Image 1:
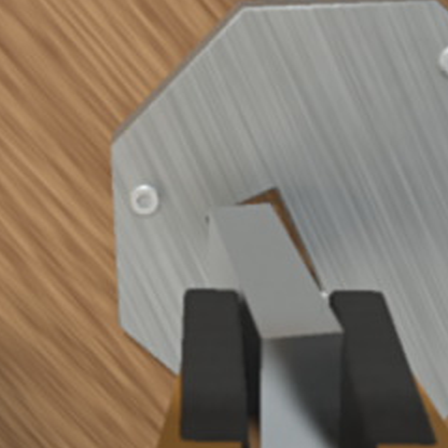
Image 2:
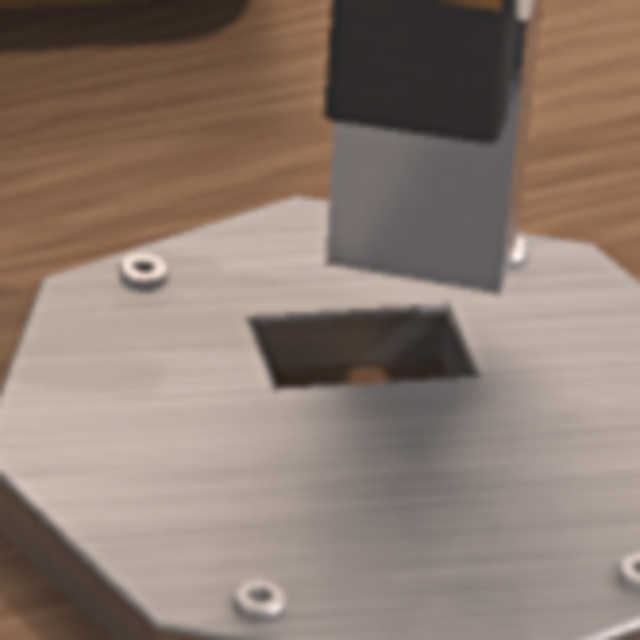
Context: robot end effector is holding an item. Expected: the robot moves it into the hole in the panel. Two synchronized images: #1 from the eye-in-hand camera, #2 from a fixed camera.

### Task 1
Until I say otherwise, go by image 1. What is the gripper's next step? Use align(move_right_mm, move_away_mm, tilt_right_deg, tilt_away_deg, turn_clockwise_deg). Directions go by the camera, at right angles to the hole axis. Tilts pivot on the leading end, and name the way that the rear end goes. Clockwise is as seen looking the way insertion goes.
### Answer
align(4.5, 5.4, -6, -2, -24)
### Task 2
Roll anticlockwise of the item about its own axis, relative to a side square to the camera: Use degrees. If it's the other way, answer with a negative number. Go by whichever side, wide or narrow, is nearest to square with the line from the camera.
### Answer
-22
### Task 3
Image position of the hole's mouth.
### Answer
[267, 256]
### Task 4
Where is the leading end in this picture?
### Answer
[239, 259]
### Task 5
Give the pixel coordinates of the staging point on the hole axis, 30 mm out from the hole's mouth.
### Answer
[299, 368]
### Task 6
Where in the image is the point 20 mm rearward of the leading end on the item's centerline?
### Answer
[271, 334]
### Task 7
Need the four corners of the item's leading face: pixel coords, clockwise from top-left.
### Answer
[208, 207], [269, 203], [268, 310], [208, 316]
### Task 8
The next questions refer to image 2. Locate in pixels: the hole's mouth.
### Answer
[362, 346]
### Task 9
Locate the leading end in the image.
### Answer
[421, 250]
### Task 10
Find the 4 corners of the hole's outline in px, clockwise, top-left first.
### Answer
[250, 318], [446, 306], [475, 374], [276, 387]
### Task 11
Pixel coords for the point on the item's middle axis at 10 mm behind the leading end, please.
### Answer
[428, 172]
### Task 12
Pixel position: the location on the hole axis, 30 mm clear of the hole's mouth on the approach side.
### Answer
[389, 93]
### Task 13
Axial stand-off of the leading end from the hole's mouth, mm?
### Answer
8.9 mm
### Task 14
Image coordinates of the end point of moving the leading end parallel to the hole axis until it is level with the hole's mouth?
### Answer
[413, 323]
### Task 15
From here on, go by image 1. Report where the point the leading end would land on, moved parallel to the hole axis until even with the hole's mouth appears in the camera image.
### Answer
[233, 233]
